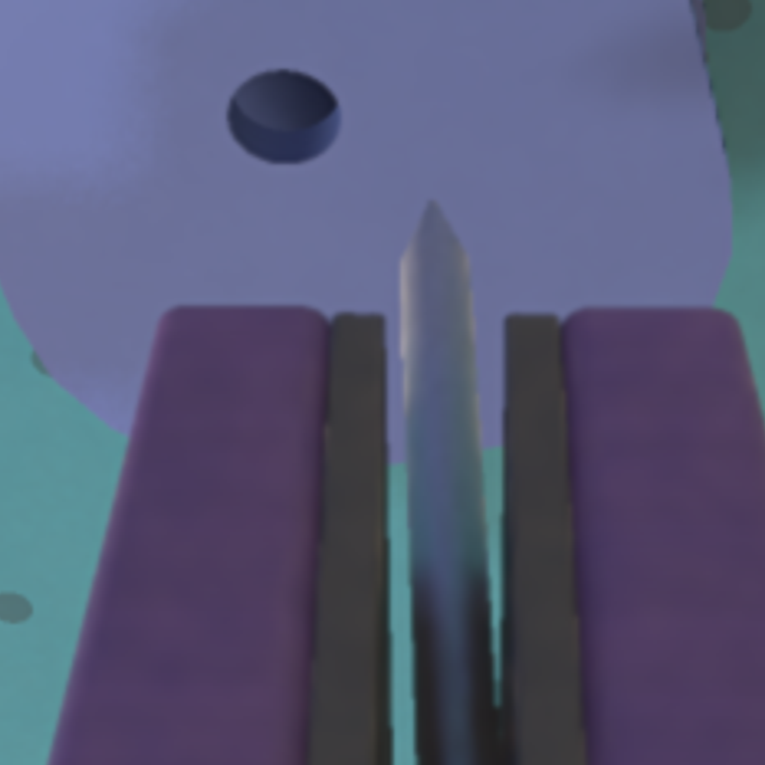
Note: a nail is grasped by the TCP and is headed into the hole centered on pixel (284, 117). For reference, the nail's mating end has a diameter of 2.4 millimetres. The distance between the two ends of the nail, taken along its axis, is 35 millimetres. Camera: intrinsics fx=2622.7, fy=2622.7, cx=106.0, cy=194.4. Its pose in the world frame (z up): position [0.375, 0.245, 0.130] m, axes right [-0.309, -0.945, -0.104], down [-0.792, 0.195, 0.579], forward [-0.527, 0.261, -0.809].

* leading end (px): (432, 203)
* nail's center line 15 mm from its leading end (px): (445, 494)
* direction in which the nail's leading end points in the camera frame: [0.07, -0.60, 0.80]
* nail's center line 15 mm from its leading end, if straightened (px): (430, 485)
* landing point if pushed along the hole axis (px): (432, 109)
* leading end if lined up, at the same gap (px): (275, 211)
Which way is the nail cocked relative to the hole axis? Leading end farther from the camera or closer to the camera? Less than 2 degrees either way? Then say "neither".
neither
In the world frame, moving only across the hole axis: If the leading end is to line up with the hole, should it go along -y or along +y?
+y
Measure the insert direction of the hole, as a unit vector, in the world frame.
[0.00, 0.00, -1.00]
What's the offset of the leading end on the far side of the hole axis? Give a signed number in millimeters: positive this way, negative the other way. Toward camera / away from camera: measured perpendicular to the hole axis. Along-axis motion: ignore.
-0.7
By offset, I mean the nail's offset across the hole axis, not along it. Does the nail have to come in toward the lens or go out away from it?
out
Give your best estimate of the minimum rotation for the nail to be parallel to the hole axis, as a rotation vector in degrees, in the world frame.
[-1, 2, 0]
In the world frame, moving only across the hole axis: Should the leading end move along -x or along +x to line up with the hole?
+x
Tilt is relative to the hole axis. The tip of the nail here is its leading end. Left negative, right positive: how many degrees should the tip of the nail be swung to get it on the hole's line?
2°
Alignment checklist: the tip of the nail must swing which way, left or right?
right
